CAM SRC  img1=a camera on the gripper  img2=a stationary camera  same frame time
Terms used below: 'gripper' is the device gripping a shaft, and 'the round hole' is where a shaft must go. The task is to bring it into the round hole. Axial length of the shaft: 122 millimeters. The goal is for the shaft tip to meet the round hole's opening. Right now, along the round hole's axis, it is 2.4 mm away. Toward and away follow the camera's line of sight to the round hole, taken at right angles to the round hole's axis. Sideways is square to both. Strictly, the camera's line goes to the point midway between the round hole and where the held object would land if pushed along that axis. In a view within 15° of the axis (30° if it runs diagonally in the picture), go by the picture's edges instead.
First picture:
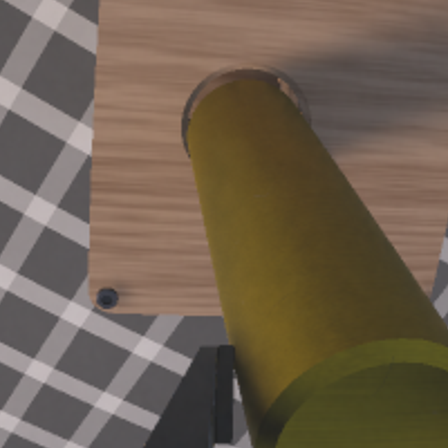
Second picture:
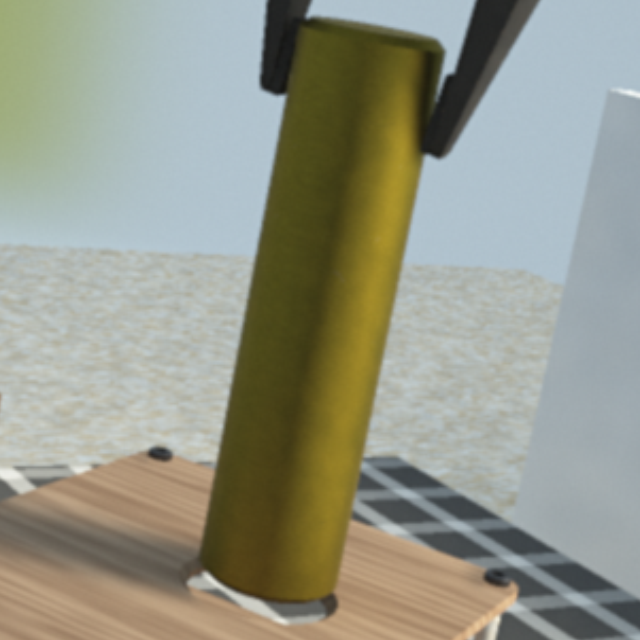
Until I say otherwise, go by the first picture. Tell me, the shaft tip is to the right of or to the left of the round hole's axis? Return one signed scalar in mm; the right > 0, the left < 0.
-1

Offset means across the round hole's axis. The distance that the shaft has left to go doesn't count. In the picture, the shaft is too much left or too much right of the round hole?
Too much left

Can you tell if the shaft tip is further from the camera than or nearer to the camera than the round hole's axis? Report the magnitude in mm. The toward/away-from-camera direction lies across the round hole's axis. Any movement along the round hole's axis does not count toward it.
1 mm further
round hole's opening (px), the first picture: (246, 126)
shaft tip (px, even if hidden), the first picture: (244, 133)
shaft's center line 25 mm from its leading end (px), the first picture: (259, 167)
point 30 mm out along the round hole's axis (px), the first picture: (264, 167)
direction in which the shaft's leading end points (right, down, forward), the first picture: [-0.14, -0.32, 0.94]
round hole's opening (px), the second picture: (258, 587)
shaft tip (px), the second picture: (266, 577)
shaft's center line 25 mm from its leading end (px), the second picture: (287, 470)
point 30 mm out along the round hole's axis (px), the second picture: (284, 458)
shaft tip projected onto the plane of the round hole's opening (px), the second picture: (264, 587)
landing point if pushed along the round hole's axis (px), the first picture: (243, 130)

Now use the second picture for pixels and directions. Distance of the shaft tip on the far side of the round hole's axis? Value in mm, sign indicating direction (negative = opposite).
1

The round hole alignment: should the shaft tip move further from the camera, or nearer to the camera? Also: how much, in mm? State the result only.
1 mm nearer
